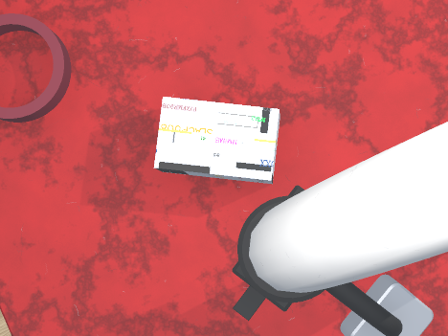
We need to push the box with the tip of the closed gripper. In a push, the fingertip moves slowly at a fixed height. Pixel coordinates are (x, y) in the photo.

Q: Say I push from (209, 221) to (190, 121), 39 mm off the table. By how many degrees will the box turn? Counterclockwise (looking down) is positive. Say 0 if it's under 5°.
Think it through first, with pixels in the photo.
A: In the photo, it goes mostly up.
The center of mass is at (219, 141).
The push's line passes left of the center of mass.
Pushing up, left of the center of mass, turns it clockwise.
Answer: -42
